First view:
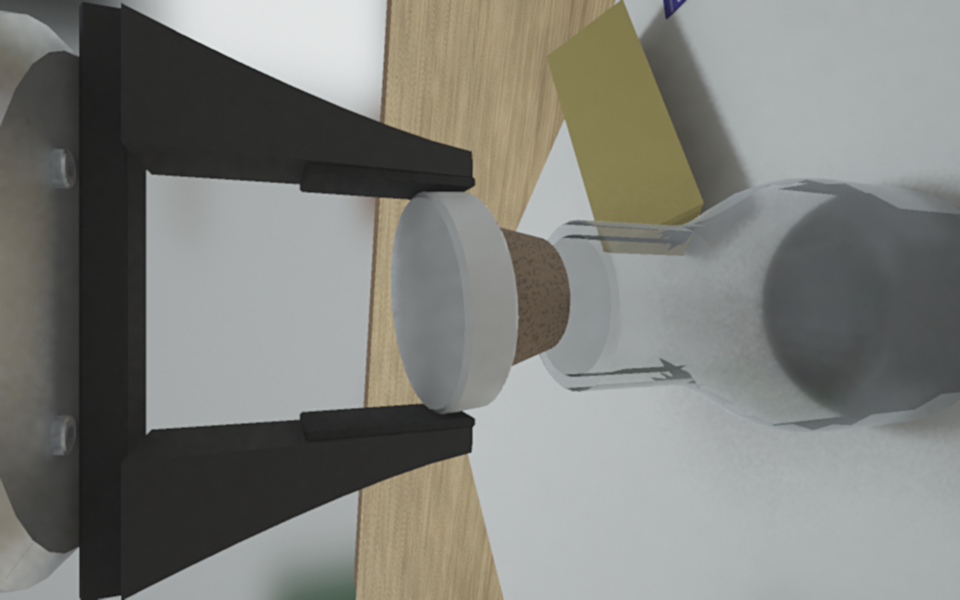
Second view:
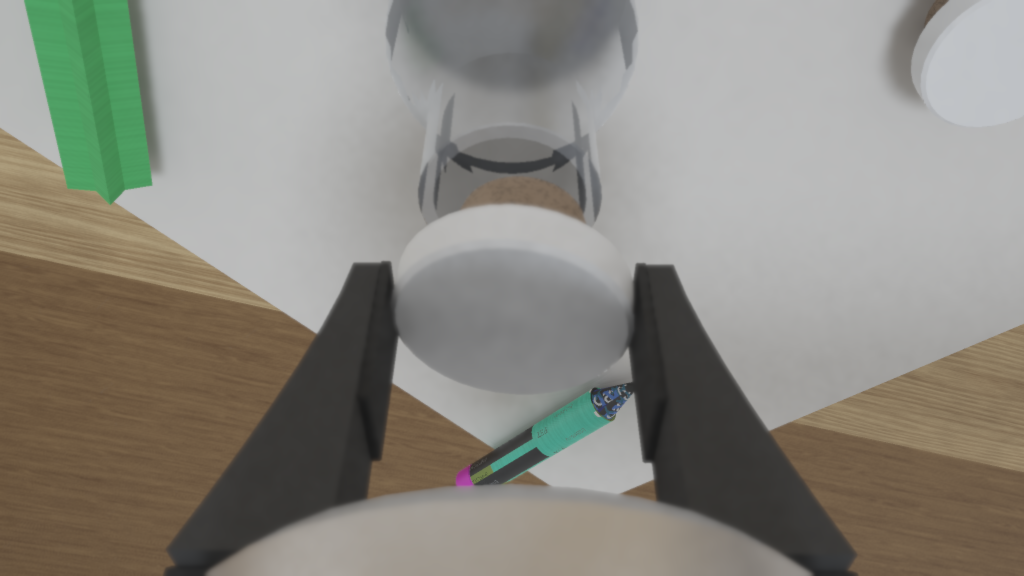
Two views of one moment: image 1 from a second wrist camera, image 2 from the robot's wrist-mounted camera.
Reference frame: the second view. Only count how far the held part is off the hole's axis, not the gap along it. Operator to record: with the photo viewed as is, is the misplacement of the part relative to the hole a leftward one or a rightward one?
Rightward

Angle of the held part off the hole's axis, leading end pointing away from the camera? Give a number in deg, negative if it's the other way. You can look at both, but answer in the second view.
-4.0

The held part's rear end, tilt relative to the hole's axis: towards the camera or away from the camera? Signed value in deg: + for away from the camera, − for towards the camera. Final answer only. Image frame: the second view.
4.0

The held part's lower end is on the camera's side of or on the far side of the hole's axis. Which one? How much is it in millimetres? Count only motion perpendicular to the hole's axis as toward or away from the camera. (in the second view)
Camera's side, 0.5 mm

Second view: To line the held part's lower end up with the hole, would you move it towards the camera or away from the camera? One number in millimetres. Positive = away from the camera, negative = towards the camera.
0.5

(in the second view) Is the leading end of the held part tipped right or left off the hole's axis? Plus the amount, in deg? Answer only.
Right, 4.6 degrees

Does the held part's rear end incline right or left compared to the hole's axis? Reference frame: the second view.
Left
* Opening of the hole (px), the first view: [568, 305]
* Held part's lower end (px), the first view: [537, 294]
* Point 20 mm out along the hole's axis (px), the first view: [481, 305]
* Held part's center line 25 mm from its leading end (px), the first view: [423, 303]
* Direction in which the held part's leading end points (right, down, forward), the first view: [0.90, -0.08, 0.42]
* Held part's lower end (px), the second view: [522, 223]
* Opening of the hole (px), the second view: [509, 201]
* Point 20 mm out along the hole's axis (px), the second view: [509, 271]
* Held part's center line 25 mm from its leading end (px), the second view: [510, 326]
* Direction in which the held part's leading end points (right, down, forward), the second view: [0.09, -0.75, 0.65]
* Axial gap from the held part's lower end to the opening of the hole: 7.3 mm
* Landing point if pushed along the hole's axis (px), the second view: [522, 199]
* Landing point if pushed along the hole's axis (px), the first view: [567, 294]
